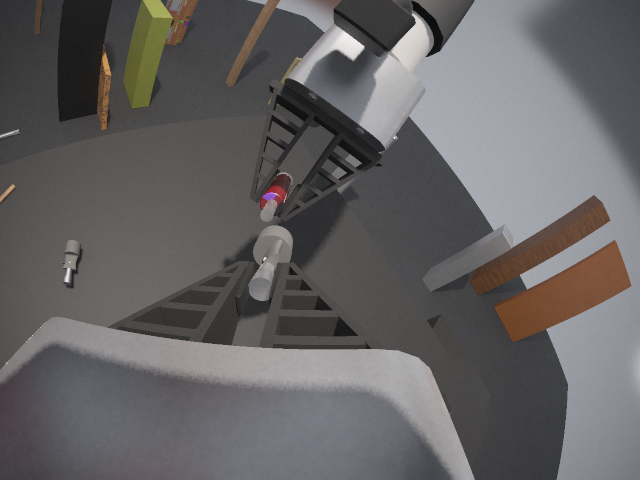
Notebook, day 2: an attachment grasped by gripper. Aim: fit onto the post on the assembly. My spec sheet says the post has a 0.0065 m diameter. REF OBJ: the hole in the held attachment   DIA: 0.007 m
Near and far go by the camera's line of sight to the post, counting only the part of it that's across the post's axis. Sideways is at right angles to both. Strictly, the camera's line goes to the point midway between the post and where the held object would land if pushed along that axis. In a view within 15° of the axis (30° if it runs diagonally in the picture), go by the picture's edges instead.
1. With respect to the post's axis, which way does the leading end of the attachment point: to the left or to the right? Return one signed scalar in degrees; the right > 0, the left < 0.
0

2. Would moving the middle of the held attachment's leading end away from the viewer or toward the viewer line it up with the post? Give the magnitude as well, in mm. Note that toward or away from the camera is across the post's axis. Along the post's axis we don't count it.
7.6 mm toward

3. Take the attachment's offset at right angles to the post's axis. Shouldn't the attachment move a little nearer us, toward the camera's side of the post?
Yes
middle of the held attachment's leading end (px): [275, 241]
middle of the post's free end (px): [266, 215]
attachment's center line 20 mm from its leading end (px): [270, 259]
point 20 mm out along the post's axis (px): [260, 229]
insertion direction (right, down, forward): [-0.03, -0.38, 0.93]
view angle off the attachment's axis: 23°
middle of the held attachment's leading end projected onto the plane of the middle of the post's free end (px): [277, 234]
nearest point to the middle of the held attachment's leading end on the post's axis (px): [263, 221]
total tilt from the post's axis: 0°
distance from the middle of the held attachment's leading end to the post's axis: 11.7 mm
